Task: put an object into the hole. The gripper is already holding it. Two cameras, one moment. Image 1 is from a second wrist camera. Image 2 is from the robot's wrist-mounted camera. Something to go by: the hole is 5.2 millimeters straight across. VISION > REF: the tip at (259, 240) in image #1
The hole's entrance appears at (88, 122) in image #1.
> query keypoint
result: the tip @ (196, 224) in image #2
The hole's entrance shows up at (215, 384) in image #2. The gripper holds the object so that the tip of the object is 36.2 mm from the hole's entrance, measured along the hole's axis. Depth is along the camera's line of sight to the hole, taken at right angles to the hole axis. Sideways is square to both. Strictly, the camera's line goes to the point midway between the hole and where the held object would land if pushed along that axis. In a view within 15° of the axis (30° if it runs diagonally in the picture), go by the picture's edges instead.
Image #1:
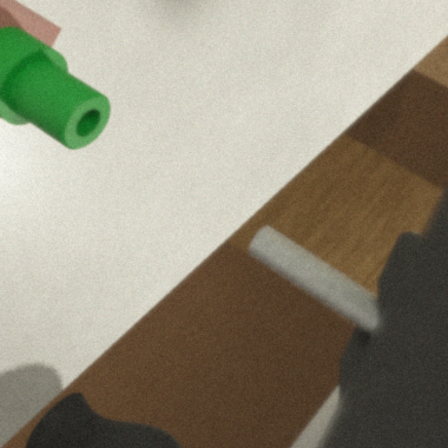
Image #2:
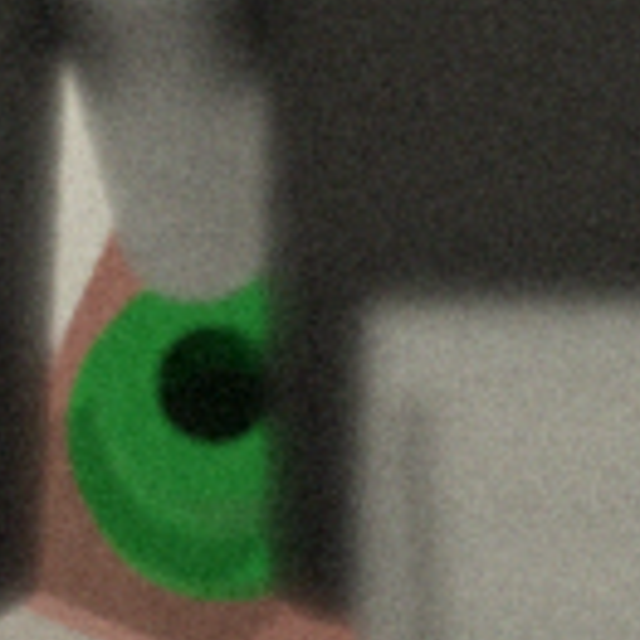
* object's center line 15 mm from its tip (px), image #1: (342, 294)
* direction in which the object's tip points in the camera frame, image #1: [-0.82, -0.47, 0.32]
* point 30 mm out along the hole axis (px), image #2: (191, 245)
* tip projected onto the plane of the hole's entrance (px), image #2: (224, 398)
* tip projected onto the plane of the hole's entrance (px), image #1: (85, 125)
